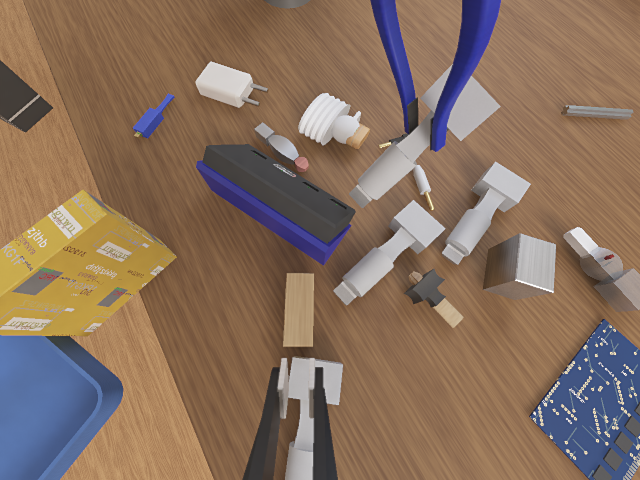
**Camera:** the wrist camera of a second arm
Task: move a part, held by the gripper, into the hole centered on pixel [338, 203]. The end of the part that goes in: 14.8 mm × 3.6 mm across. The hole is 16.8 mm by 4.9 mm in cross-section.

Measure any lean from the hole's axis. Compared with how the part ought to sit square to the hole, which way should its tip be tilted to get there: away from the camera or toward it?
Toward it
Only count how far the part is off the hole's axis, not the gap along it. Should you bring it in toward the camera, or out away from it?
Out away from it
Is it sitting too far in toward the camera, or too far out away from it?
Too far in toward the camera
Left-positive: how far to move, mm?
11 mm
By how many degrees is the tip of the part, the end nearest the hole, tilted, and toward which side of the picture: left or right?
16° to the left
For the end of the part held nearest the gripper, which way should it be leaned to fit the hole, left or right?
left
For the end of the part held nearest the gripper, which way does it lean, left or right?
right
